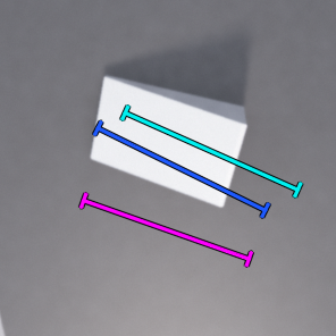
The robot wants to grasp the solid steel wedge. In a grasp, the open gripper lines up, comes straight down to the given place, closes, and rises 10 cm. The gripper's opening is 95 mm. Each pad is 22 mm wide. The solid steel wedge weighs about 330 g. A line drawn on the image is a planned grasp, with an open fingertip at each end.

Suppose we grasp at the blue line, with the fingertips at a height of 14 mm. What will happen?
It slips out of the fingers as they lift.
